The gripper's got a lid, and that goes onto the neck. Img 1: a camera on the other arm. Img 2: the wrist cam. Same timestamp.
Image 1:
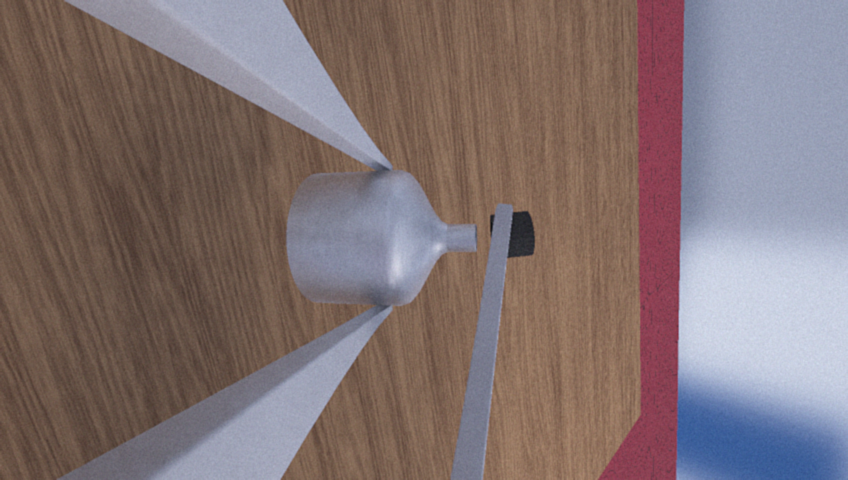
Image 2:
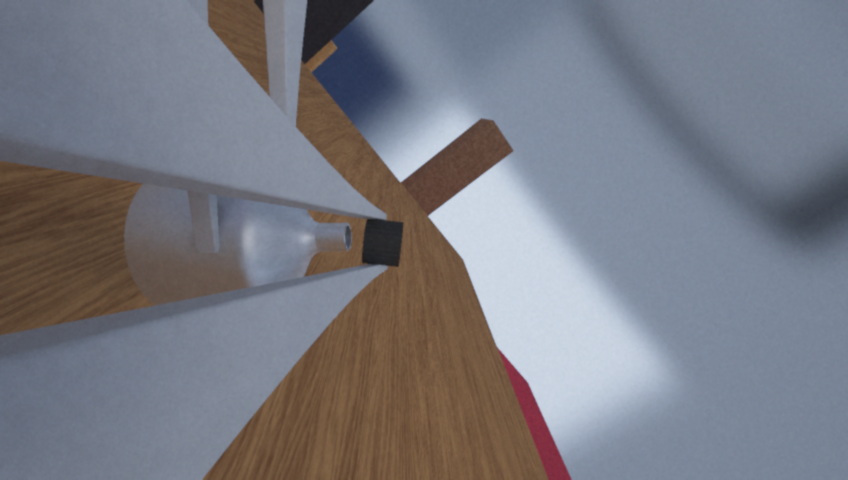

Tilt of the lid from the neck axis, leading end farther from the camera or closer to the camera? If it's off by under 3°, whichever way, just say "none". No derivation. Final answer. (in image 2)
closer
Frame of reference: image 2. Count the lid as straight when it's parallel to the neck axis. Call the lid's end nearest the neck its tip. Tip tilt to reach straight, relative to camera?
7° away from the camera.
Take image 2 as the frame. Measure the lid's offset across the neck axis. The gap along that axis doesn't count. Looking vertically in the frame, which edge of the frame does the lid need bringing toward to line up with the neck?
The top edge
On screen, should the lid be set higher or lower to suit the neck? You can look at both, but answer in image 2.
higher
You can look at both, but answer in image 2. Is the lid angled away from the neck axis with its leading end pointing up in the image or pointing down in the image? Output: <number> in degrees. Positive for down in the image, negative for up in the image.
-7
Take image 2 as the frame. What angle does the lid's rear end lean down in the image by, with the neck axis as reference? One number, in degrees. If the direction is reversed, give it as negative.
7
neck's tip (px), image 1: [476, 237]
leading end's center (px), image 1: [493, 236]
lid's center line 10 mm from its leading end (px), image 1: [521, 233]
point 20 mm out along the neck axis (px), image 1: [534, 237]
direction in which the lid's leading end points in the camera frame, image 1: [-0.99, 0.11, 0.07]
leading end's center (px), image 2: [365, 240]
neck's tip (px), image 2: [348, 236]
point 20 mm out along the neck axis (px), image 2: [404, 235]
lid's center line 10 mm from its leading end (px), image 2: [393, 243]
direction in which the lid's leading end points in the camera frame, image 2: [-0.99, -0.11, -0.08]
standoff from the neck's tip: 5.9 mm
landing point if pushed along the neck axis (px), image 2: [348, 240]
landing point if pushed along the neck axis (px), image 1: [476, 236]
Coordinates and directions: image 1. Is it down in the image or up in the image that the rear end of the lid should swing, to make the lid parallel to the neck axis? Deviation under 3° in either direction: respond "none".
down
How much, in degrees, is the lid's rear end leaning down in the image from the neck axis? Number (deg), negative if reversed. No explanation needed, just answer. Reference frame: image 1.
-6
